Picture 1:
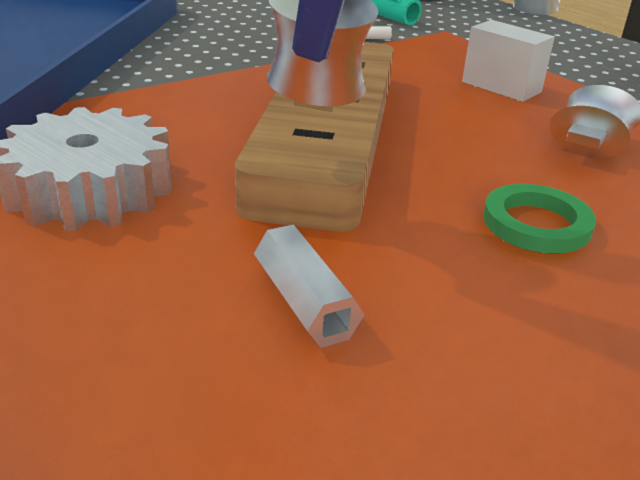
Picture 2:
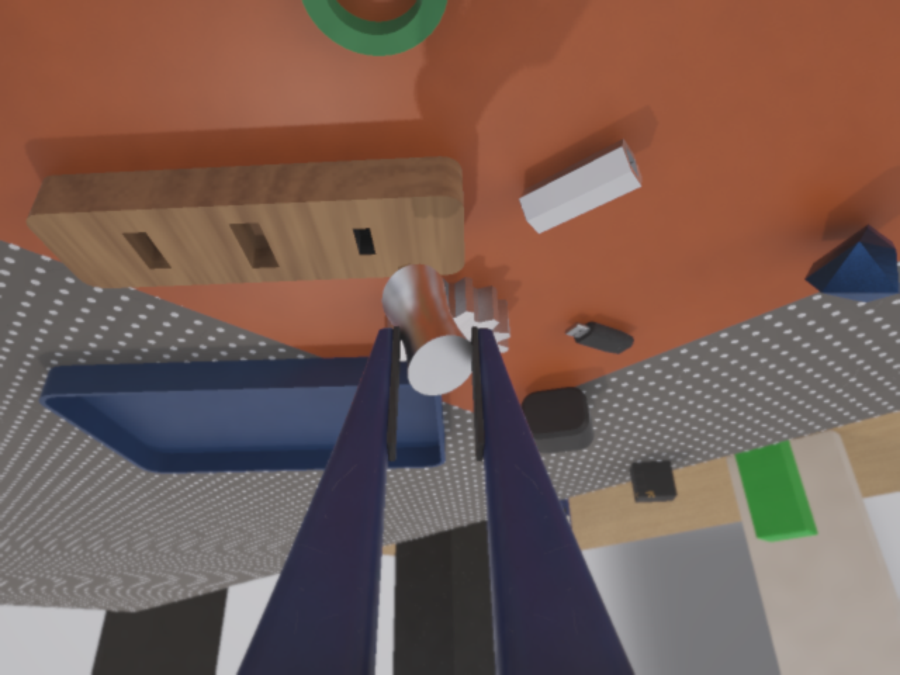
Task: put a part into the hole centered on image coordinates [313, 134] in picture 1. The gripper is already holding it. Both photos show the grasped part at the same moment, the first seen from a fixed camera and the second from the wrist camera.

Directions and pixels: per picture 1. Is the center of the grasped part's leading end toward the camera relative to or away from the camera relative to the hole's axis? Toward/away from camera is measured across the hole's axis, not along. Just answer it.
Toward
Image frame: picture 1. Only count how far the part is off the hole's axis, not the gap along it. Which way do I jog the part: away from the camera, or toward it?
away
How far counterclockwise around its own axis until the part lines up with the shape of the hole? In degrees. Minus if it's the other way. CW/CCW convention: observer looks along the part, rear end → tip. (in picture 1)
0
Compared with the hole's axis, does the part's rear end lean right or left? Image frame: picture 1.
Right
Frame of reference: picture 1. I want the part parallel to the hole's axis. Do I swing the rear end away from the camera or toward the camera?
Away
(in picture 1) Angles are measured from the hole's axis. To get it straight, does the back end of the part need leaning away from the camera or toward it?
Away from the camera
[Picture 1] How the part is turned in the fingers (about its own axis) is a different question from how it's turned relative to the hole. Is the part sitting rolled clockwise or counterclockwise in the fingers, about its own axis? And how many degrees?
4° counterclockwise
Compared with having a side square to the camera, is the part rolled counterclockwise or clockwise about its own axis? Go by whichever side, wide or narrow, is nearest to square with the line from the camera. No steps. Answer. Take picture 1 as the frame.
Clockwise
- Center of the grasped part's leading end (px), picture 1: (314, 104)
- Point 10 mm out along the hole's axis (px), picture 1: (315, 103)
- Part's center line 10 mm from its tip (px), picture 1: (316, 76)
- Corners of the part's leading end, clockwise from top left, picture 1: (297, 97), (333, 104), (331, 112), (294, 105)
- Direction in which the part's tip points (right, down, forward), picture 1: [-0.07, 0.61, 0.79]
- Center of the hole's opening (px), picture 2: (364, 242)
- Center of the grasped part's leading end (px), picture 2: (405, 277)
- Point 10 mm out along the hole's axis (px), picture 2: (363, 269)
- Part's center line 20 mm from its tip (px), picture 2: (427, 330)
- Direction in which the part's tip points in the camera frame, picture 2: [-0.32, -0.78, 0.54]
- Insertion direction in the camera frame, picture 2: [-0.01, -0.87, 0.49]
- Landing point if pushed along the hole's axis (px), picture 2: (406, 236)
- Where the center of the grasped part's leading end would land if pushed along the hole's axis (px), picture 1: (312, 152)
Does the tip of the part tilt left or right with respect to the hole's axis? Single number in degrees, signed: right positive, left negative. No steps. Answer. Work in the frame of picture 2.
-17
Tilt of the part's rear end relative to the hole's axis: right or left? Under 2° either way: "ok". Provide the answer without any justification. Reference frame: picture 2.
Right
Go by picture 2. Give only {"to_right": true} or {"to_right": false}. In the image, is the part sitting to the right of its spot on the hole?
{"to_right": true}
